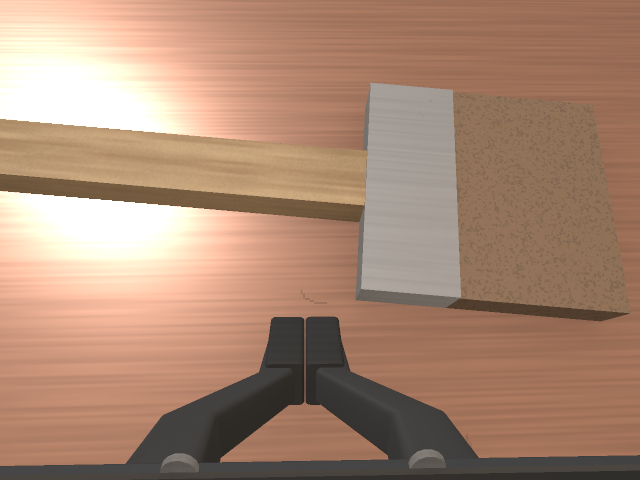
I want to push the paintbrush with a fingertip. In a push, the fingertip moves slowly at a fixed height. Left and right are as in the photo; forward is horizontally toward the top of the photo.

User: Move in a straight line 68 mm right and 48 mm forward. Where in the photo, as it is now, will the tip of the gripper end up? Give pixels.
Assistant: (525, 182)

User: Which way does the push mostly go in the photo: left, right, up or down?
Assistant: right

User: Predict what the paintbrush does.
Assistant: It slides, and turns counterclockwise by about 20° (seen from above).

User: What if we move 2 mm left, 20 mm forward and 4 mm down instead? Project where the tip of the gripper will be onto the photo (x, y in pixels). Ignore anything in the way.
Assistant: (297, 267)
